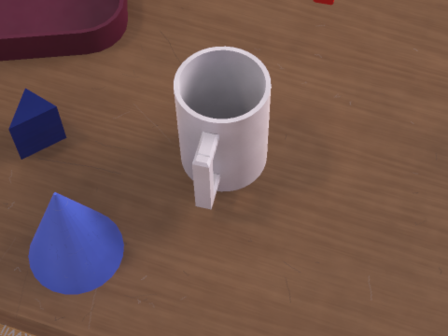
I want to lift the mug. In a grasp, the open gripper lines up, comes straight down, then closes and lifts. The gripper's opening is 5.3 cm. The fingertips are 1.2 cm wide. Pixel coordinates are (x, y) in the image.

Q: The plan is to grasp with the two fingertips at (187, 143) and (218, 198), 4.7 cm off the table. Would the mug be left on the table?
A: Yes
